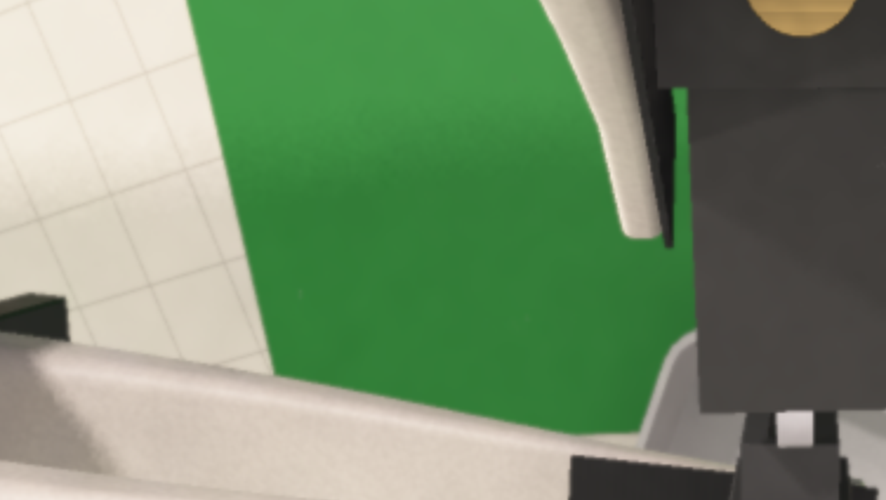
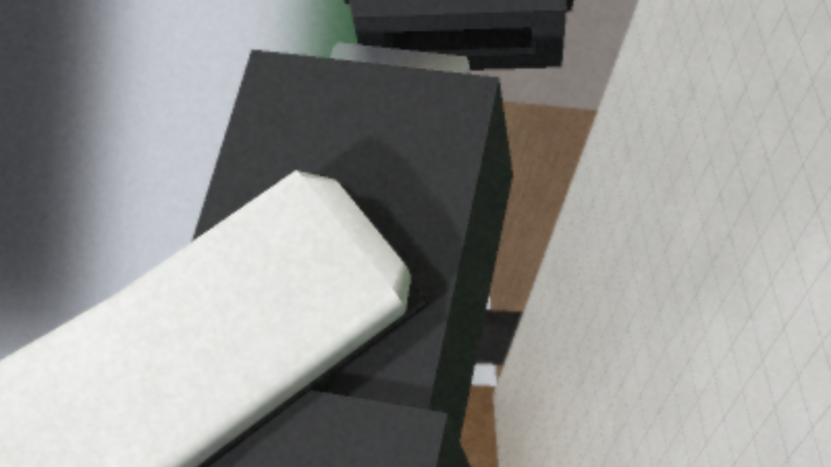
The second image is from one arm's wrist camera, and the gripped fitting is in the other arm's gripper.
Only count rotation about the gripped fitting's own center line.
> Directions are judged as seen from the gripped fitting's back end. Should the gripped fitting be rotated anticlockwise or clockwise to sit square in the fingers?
clockwise

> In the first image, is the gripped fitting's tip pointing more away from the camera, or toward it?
away

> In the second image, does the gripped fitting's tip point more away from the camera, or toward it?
away
